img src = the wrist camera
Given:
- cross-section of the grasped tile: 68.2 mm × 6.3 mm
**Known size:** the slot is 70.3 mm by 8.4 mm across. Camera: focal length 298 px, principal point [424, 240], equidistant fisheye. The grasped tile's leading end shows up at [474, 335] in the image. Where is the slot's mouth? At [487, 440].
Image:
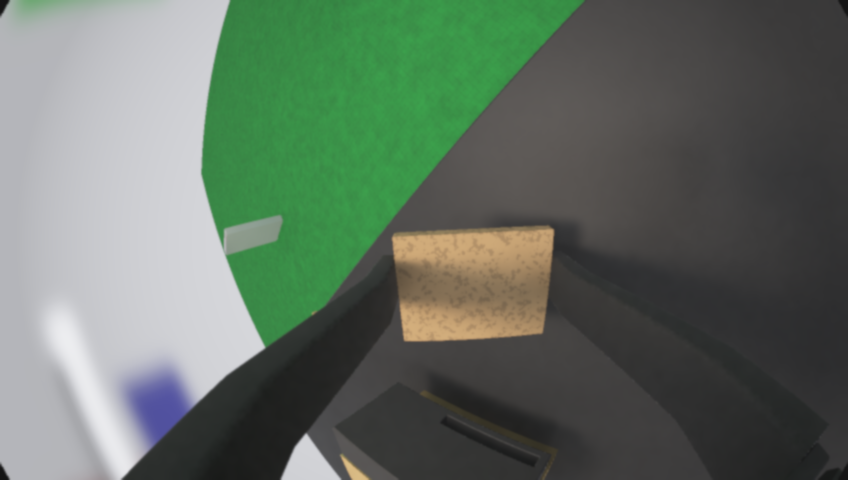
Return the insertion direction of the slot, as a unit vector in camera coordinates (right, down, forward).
[0.05, 0.96, 0.28]

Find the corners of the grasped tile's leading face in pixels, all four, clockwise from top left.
[405, 333], [538, 326], [542, 333], [404, 341]

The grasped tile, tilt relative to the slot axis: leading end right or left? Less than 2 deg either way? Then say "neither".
neither

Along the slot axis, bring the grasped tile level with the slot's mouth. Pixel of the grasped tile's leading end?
[467, 434]

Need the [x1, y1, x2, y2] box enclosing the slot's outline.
[439, 415, 539, 466]

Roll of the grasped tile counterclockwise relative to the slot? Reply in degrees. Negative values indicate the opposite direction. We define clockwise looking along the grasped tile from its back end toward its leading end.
37

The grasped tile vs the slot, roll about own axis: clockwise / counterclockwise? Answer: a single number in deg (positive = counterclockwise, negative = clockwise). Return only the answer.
37

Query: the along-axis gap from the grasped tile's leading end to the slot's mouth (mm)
82 mm

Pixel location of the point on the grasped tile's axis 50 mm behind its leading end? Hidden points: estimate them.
[474, 238]

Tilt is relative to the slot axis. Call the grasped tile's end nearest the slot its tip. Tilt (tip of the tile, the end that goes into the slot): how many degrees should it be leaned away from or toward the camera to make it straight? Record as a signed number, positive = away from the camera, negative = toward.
-2°

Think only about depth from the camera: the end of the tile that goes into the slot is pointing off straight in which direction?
Away from the camera

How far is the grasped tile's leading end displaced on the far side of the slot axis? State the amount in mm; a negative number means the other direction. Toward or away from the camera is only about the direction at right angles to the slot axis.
4

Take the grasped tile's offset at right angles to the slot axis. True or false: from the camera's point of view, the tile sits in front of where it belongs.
False

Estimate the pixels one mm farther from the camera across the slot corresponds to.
1.2
